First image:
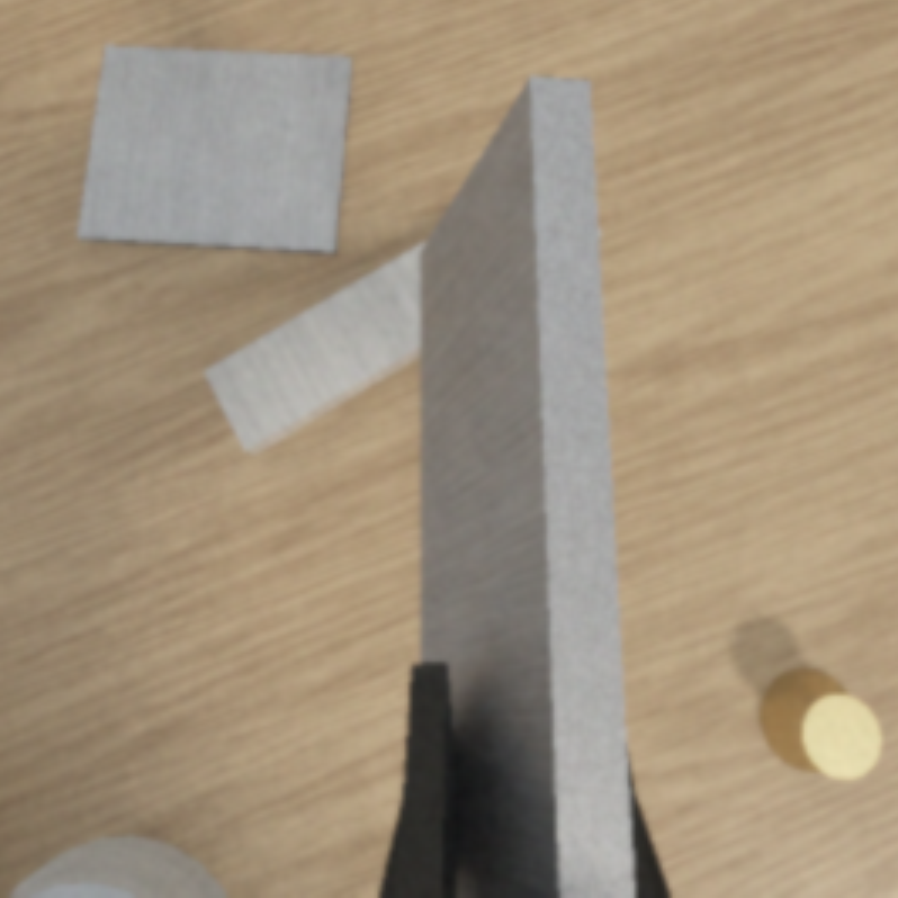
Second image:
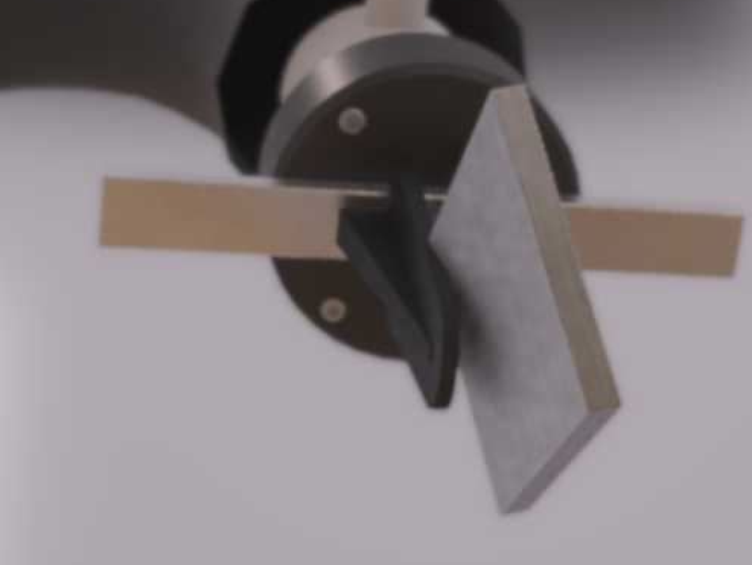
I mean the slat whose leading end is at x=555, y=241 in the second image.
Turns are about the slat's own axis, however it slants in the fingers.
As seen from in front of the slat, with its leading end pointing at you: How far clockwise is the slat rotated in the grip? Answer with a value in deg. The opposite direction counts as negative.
-14

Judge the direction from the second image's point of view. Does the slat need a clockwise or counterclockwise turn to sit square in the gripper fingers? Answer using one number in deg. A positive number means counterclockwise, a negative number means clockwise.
-14
